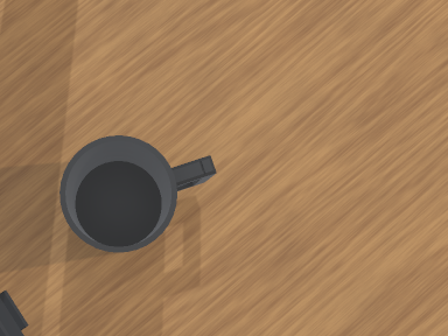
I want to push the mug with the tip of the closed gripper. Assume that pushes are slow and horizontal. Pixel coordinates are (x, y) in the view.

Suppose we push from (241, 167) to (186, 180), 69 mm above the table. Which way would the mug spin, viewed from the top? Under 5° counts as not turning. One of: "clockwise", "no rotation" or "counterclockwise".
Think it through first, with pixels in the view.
In the view, it goes mostly left.
The center of mass is at (127, 197).
The push's line passes through the center of mass.
Pushing left, through the center of mass, slides it with almost no turn.
Answer: no rotation
